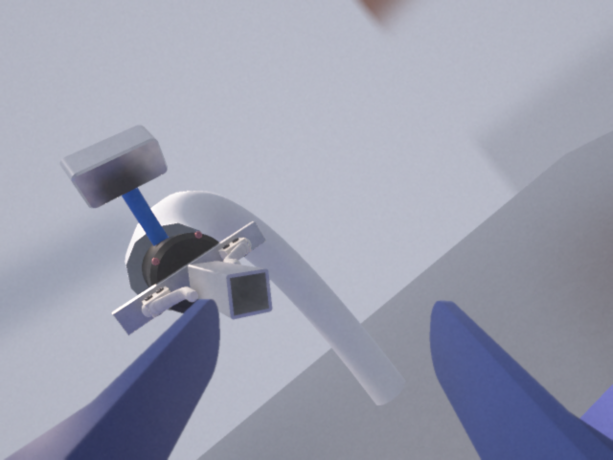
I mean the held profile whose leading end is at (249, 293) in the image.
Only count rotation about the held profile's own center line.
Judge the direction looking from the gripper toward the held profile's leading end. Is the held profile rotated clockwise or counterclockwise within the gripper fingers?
counterclockwise
